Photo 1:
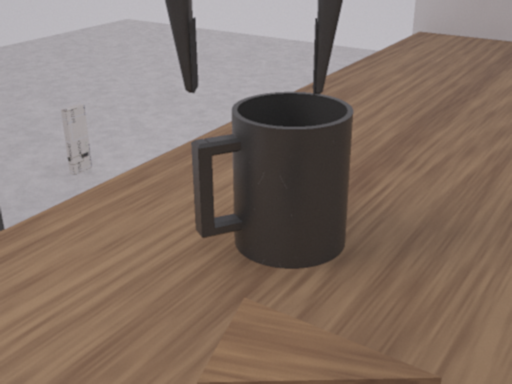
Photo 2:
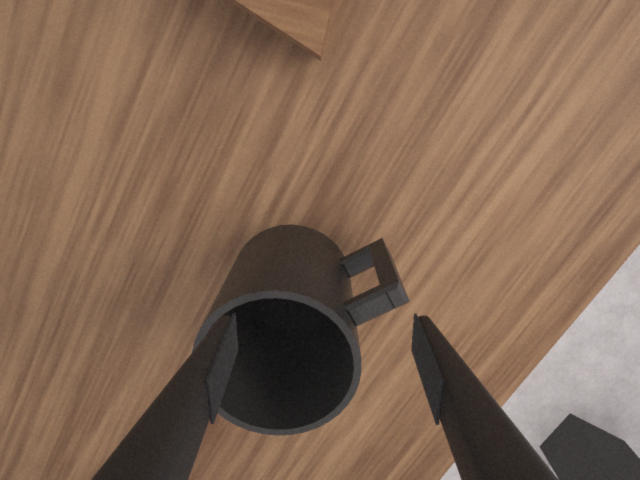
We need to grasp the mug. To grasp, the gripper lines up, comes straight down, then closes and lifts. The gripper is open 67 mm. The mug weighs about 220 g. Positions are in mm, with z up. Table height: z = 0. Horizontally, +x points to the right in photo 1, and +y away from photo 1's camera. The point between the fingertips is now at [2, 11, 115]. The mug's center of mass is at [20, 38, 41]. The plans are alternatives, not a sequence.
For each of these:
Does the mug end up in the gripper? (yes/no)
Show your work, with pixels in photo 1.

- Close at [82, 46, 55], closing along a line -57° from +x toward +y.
Open fingertips: [343, 147] and [413, 180]
Their height above the table: 55 mm
Way in: clear.
Between the pads: nothing. They close 5 mm to the side of it.
Answer: no

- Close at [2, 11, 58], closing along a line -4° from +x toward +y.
Open fingertips: [200, 179] and [309, 182]
Their height above the table: 58 mm
Way in: a finger hits the mug at [312, 126].
Answer: no

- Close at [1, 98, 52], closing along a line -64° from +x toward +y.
Open fingertips: [235, 126] and [275, 154]
Their height above the table: 52 mm
Way in: clear.
The fingers overlap it by 42 mm from their tips.
Width at the pads: 4 mm
Once gripped, the pads press on it head-on.
Weight: about 220 g
Center of mass: [282, 187], 37 mm horizontally from the middle of where it's gripped
The pads can hold that.
Answer: yes

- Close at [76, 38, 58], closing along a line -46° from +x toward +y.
Open fingertips: [329, 149] and [413, 178]
Their height above the table: 58 mm
Way in: a finger hits the mug at [331, 99].
Answer: no

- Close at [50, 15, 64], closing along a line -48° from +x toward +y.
Open fingertips: [295, 154] and [377, 185]
Their height above the table: 64 mm
Way in: clear.
The fingers overlap it by 30 mm from their tips.
Width at the pads: 4 mm
Once gripped, the pads press on it about 10° from head-on.
Weight: about 220 g
Center of mass: [282, 187], 39 mm horizontally from the middle of where it's gripped
The pads can hold that.
Answer: yes

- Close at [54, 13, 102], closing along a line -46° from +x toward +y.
Open fingertips: [301, 97] and [390, 122]
Their height above the table: 102 mm
Way in: clear.
Between the pads: nothing. They close 8 mm short of it.
Answer: no
